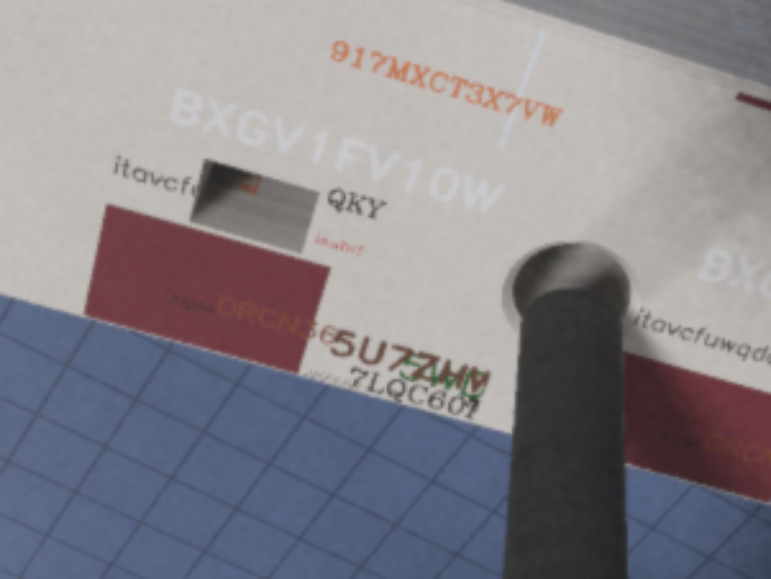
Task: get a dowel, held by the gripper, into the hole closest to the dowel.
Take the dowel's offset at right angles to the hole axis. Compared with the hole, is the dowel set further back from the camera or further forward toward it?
Further back
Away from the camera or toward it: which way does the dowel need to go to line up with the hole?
toward
